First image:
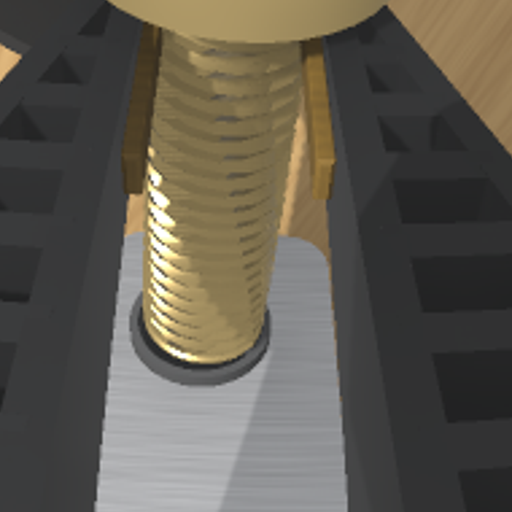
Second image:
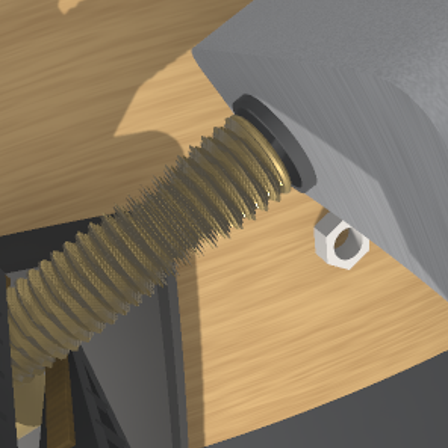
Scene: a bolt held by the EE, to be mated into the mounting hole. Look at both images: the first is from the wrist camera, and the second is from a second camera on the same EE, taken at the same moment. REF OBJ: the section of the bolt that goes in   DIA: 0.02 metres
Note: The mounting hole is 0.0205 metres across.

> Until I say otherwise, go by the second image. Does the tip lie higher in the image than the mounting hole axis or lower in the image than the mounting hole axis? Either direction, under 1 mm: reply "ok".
ok
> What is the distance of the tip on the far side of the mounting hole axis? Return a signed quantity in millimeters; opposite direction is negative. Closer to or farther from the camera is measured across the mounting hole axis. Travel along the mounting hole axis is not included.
-0.8
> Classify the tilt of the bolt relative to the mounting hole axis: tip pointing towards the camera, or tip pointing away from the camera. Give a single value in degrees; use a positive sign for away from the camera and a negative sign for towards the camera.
2
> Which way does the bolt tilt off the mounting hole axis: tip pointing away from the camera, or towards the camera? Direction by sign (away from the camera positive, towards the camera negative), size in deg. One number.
2
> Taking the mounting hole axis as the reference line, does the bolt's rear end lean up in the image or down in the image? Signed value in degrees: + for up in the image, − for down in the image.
2
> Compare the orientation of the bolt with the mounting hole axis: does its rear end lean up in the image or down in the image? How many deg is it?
2° up
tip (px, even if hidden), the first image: (203, 317)
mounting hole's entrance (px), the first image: (200, 320)
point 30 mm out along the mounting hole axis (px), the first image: (202, 193)
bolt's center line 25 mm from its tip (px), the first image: (212, 215)
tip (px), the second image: (262, 152)
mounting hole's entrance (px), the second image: (269, 147)
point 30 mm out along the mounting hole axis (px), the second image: (156, 238)
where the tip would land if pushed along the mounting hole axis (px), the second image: (269, 146)
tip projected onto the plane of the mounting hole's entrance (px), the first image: (203, 324)
